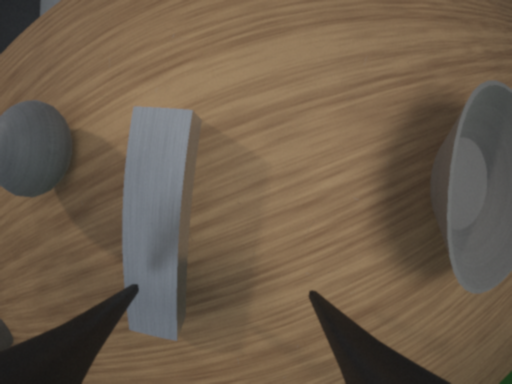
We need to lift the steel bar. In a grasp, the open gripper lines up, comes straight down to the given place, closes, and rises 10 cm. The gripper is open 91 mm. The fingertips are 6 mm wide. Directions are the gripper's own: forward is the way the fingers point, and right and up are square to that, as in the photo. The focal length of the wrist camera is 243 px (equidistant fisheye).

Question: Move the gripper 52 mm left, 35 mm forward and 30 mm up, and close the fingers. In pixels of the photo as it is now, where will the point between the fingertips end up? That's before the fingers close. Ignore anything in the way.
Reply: [145, 219]

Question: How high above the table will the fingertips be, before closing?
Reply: 7 mm

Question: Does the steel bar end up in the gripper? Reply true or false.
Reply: true

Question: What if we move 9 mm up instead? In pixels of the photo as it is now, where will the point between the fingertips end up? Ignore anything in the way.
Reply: [221, 279]

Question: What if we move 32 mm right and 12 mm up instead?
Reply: [284, 274]
